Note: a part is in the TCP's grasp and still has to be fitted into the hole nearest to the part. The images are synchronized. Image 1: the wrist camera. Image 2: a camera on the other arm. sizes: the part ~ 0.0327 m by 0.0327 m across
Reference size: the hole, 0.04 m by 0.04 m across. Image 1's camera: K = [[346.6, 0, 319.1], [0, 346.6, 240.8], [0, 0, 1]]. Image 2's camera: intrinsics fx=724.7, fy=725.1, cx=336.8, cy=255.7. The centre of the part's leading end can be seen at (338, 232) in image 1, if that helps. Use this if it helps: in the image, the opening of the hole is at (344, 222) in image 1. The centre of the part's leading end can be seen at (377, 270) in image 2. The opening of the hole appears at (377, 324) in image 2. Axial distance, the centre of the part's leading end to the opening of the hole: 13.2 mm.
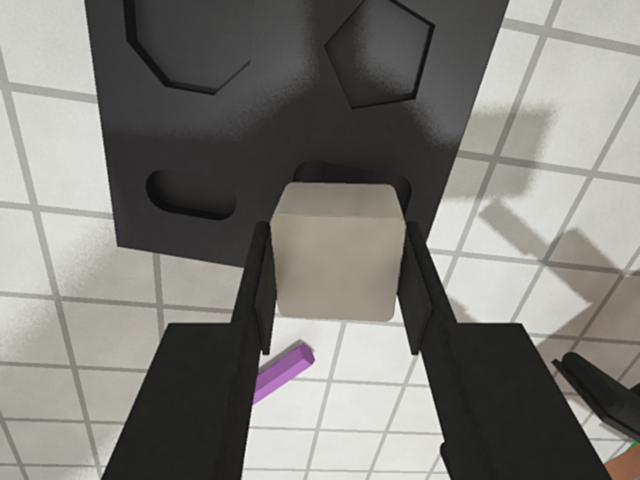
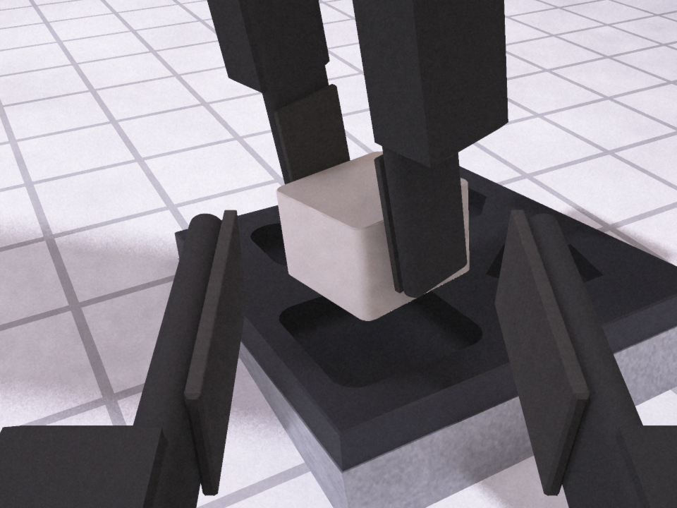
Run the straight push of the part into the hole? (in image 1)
No. Tilt the part's back end 2° to the near side, pivoting on its leading end. Turn it 9° clockwise, as seen from its back end. Then guide it straight in.
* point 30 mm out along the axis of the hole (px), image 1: (344, 266)
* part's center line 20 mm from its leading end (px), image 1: (336, 267)
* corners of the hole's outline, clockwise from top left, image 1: (296, 156), (416, 177), (386, 278), (283, 260)
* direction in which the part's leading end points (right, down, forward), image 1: [0.07, -0.49, 0.87]
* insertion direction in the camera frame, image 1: [0.07, -0.46, 0.89]
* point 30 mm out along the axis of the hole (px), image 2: (371, 213)
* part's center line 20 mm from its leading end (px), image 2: (370, 195)
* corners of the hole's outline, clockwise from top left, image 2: (271, 312), (402, 269), (493, 336), (344, 394)
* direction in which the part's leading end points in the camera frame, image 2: [0.10, 0.88, 0.47]
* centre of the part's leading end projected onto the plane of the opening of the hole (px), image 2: (379, 317)
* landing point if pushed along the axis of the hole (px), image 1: (339, 215)
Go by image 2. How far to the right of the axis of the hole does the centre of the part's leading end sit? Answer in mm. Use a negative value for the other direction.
1
